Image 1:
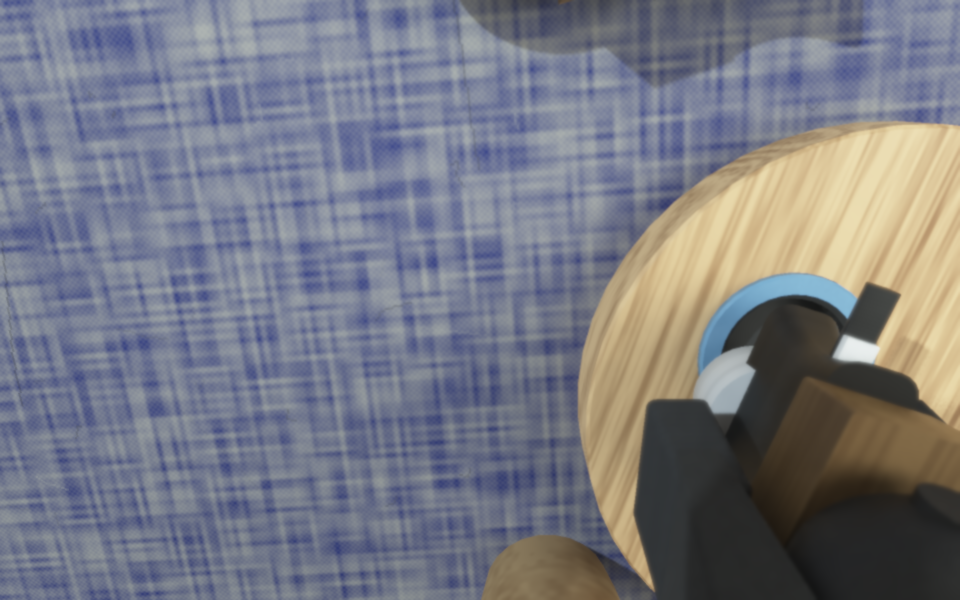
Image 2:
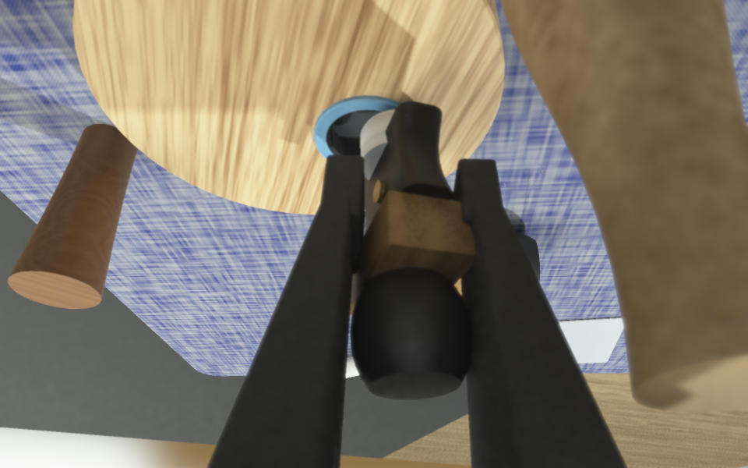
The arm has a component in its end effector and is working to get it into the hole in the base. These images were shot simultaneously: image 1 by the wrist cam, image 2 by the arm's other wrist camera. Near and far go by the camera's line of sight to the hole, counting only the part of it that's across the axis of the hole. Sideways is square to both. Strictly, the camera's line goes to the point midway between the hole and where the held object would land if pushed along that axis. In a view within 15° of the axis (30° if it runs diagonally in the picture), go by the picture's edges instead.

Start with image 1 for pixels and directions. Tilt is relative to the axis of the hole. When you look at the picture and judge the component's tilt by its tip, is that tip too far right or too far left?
The tip is too far right.
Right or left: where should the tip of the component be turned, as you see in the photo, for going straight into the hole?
left
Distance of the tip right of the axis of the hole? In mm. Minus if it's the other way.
-8.0
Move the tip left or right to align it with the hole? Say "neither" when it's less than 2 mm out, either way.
Right
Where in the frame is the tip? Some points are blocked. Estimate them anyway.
(747, 395)
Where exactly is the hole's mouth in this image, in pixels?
(788, 359)
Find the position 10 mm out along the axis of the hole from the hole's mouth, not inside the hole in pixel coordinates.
(817, 386)
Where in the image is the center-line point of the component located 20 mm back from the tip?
(795, 463)
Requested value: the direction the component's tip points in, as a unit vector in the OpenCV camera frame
[0.07, -0.29, 0.96]
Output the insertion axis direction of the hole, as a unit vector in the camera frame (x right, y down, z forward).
[0.02, -0.28, 0.96]
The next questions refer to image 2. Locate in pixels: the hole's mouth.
(368, 140)
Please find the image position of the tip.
(395, 134)
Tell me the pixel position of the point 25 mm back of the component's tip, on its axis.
(402, 224)
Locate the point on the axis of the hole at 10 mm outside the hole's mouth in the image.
(367, 173)
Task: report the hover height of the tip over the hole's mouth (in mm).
2.3
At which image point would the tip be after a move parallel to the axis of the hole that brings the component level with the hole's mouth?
(395, 126)
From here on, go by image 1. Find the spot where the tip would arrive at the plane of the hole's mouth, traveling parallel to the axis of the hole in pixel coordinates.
(742, 389)
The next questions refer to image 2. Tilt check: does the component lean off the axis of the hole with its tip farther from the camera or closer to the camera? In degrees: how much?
0°
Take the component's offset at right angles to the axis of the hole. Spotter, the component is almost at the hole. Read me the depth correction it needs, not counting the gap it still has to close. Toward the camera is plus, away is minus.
-4.9 mm
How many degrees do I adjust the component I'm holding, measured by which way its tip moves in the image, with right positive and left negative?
3°
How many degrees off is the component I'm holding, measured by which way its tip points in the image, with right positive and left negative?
-3°
